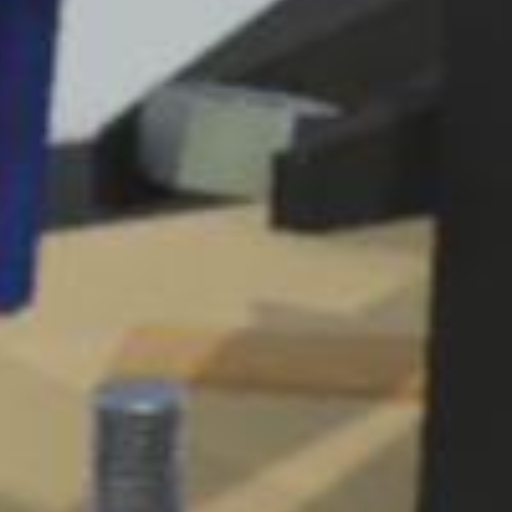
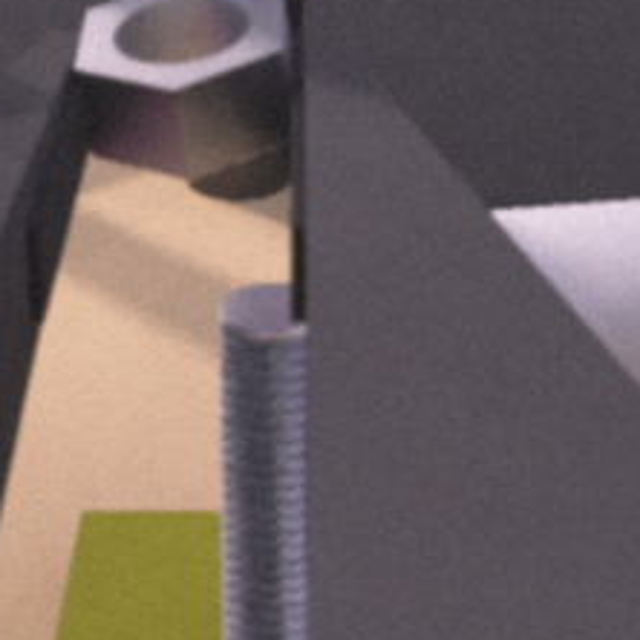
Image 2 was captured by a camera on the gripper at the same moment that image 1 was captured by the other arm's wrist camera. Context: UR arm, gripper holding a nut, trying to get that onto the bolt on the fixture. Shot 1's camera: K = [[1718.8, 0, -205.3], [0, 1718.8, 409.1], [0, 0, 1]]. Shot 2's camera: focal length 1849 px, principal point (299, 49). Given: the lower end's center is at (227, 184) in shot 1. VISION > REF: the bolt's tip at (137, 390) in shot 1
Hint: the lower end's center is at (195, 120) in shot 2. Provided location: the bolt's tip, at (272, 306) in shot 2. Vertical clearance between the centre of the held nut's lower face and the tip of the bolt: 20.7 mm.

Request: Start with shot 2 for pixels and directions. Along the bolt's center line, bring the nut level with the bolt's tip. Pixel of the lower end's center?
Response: (200, 343)

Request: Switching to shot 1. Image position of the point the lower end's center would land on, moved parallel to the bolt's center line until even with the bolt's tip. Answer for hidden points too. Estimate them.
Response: (222, 383)

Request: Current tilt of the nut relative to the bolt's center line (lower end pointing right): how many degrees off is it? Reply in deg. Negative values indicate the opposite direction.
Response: -10

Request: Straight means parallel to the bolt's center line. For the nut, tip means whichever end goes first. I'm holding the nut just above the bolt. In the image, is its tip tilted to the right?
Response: No

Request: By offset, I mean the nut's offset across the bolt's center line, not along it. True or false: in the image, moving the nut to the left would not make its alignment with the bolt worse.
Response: True

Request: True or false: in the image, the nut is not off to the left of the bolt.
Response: True

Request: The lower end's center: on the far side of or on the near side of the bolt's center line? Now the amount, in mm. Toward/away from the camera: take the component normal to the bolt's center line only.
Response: far side, 2.5 mm

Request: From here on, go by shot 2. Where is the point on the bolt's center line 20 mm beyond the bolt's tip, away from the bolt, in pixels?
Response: (271, 97)

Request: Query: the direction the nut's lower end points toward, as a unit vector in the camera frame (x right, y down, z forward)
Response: [0.11, 0.87, 0.49]

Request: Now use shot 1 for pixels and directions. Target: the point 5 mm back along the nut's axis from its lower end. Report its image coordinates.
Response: (236, 133)

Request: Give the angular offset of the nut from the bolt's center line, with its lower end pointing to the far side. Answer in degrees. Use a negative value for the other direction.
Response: -4

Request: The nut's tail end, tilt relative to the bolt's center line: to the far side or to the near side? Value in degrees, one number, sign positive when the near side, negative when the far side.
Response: -4

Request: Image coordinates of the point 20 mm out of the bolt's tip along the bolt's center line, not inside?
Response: (137, 198)

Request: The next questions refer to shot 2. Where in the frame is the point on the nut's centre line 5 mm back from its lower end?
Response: (187, 67)

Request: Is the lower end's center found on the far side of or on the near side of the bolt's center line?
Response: near side

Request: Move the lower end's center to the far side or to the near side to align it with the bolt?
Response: far side
